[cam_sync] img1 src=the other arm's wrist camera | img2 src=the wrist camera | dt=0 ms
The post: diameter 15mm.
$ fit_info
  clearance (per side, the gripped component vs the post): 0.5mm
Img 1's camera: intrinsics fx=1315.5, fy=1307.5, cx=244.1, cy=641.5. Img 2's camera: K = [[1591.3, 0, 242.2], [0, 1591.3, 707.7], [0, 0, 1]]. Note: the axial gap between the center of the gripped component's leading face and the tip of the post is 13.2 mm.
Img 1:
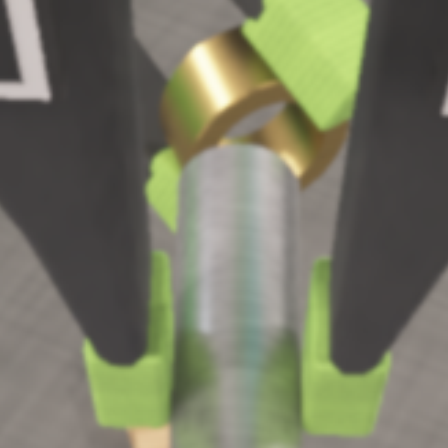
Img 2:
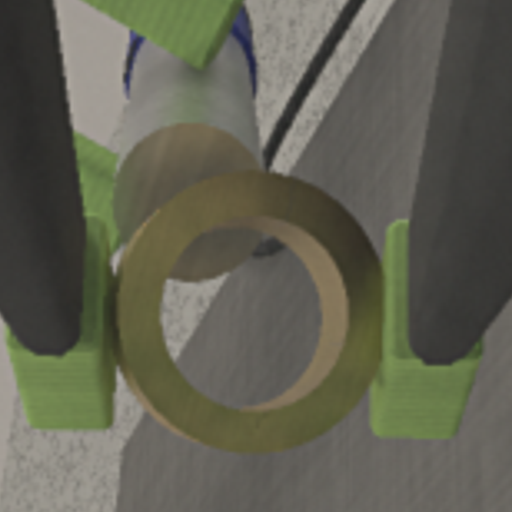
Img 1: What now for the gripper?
Tilt the gripped component's back end 21.6° to the right and 3.0° further from the camera, pivoting on its leading end. Move the gripped component 3.9 mm to the left and 6.8 mm nearer to the camera. Then push it straight on.
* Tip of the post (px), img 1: [238, 190]
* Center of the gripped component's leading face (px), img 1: [269, 150]
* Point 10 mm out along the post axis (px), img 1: [239, 129]
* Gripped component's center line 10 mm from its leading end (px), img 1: [241, 95]
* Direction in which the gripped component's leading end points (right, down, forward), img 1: [0.36, 0.87, -0.34]
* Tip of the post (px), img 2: [190, 204]
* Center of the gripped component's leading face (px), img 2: [235, 318]
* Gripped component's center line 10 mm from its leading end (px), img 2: [254, 314]
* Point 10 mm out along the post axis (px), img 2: [190, 234]
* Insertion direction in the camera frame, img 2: [-0.03, -0.53, 0.85]
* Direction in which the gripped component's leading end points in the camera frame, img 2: [-0.17, -0.20, 0.97]
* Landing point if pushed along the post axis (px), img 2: [232, 274]
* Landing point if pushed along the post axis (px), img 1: [269, 228]
